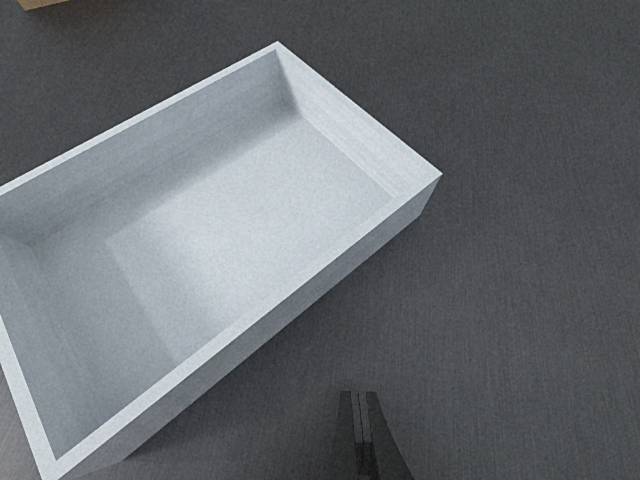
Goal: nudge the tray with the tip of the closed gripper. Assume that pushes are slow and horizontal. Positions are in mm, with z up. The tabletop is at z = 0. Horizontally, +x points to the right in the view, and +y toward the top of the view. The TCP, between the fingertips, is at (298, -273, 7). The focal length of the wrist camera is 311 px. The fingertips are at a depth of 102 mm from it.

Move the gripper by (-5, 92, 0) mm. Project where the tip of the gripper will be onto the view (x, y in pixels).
(335, 175)

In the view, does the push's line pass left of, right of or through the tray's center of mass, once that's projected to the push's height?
Right of it

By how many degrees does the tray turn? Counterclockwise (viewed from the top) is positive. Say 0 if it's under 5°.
28
